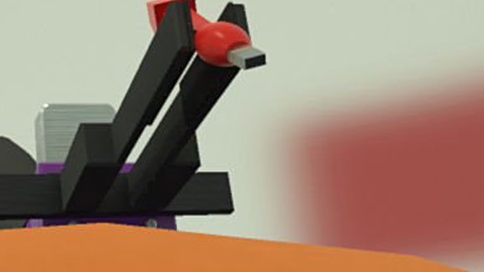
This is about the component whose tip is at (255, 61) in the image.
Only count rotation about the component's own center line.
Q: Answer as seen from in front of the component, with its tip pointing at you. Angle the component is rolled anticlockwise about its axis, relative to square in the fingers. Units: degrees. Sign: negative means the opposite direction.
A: 16.0

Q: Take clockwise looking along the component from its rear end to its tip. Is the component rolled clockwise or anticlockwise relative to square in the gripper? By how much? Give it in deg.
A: 16.0° clockwise

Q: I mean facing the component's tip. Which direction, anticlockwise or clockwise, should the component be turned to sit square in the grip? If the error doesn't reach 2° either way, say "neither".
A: Clockwise

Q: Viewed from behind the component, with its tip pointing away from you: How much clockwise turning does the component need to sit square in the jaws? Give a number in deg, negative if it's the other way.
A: -16.0
